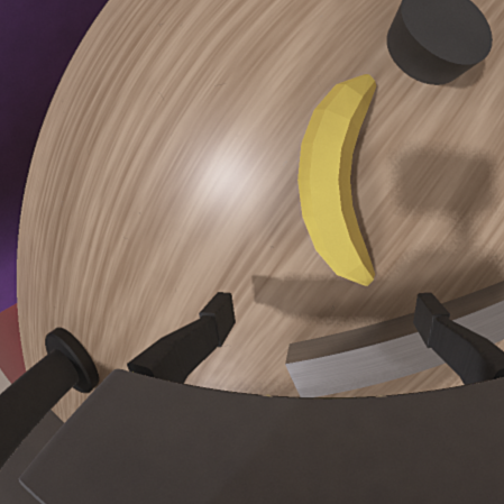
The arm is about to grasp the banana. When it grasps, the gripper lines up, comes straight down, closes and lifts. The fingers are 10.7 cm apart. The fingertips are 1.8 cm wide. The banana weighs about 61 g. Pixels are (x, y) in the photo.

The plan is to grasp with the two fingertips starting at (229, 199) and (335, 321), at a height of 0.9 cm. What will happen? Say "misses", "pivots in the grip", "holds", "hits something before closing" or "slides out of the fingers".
misses
